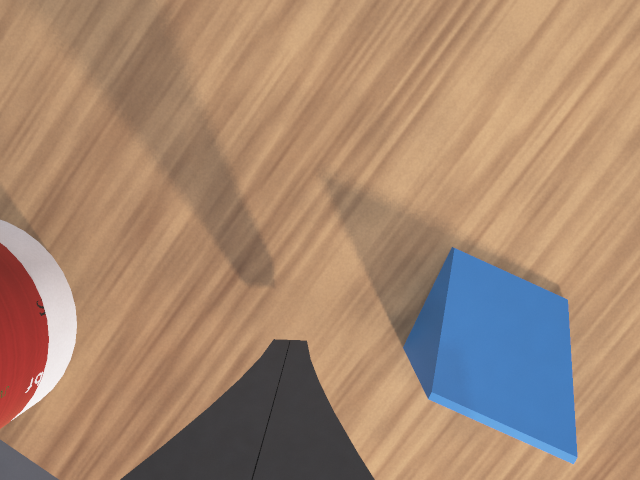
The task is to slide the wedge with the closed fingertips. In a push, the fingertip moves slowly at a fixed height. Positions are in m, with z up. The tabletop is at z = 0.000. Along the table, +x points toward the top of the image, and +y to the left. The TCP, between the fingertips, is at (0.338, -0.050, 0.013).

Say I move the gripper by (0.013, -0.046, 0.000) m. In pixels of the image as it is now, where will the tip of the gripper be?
(446, 306)

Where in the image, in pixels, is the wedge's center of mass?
(489, 350)

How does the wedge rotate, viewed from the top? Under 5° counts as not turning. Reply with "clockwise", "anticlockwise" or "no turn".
clockwise

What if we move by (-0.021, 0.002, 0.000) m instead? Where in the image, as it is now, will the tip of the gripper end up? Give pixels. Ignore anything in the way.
(285, 415)

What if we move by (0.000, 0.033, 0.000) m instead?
(181, 347)
